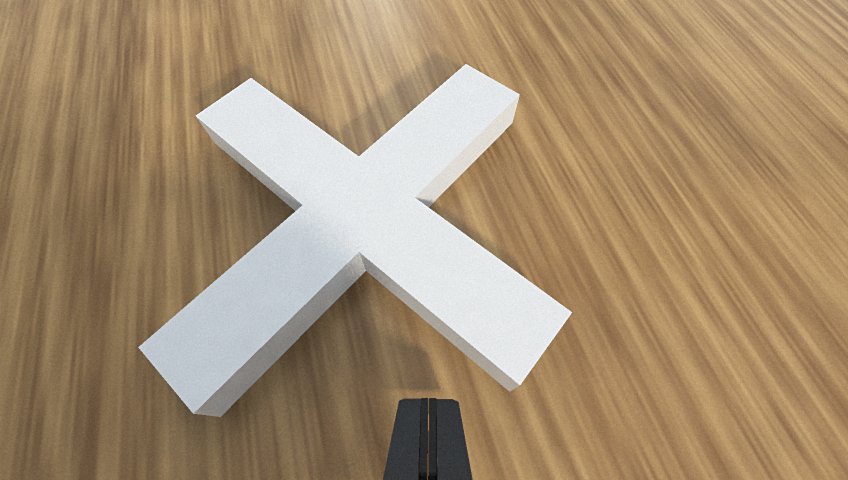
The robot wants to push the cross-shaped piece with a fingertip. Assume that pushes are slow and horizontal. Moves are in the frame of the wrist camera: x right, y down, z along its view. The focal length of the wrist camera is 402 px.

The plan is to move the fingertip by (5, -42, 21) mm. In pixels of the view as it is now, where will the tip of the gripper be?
(443, 258)

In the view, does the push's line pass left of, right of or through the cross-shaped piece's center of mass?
Right of it

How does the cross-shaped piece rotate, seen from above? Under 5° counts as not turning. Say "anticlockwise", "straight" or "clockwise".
anticlockwise
